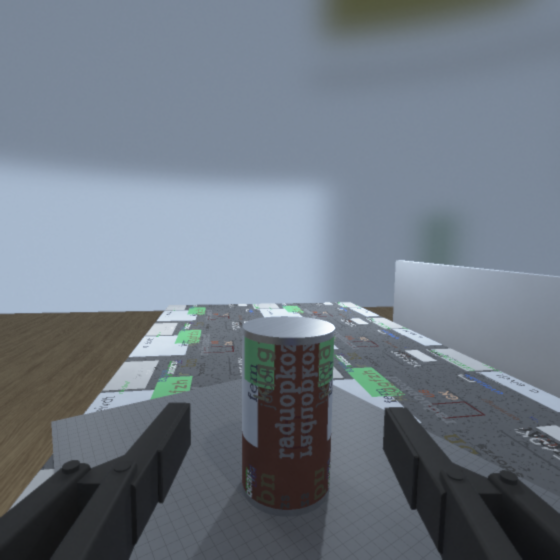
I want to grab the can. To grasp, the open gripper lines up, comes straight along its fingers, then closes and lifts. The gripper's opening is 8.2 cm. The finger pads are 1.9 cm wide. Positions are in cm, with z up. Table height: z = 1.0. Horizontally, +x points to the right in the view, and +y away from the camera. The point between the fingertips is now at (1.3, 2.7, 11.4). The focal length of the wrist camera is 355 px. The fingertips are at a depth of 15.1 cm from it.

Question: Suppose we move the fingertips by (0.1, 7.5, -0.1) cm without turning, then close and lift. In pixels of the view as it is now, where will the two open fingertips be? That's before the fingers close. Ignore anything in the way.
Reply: (222, 364) and (351, 367)

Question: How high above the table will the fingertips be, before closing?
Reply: 10.3 cm

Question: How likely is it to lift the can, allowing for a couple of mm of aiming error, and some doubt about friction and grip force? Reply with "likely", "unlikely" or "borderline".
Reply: unlikely
